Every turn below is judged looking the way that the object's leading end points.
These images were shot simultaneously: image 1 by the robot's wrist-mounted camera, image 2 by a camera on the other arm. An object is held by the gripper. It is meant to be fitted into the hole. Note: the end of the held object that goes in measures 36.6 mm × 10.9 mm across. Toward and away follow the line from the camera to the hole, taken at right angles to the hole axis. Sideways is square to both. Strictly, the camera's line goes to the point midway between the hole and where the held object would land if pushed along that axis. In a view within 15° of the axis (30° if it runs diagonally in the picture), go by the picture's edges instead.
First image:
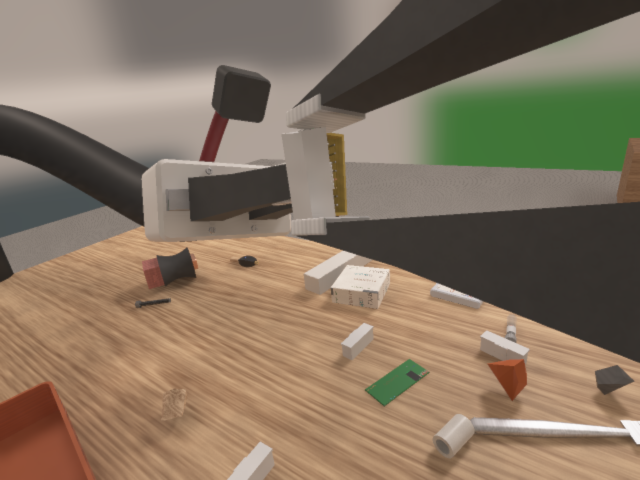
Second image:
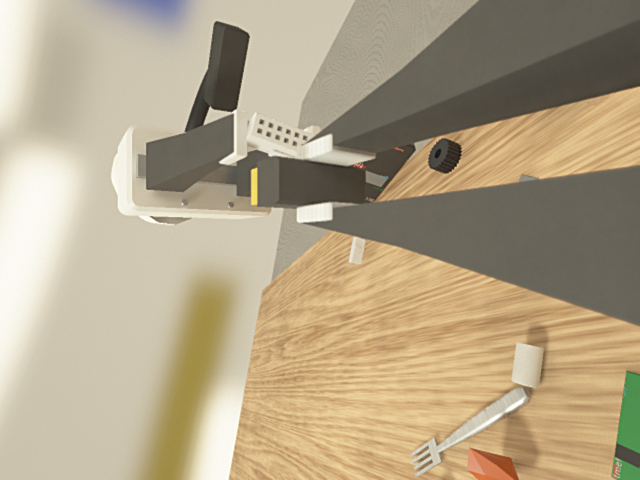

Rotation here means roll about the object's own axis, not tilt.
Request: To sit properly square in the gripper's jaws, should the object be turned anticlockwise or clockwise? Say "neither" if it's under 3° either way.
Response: Clockwise
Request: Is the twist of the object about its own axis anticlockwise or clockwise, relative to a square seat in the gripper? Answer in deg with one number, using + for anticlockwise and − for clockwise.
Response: 13.5
